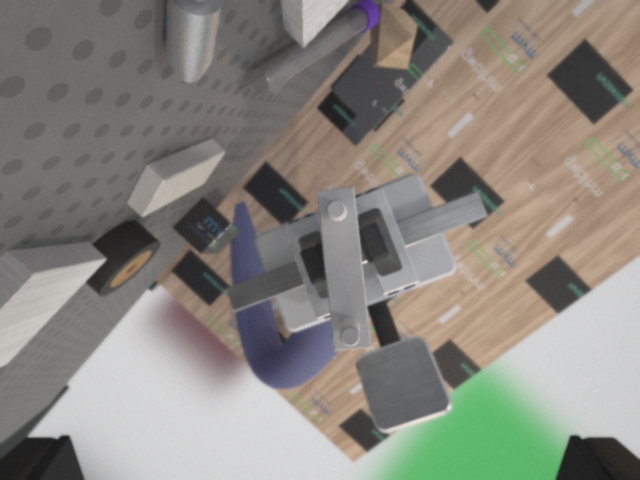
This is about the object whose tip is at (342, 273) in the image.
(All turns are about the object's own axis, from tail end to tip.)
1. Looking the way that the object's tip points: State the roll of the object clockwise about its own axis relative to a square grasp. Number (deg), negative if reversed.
-15
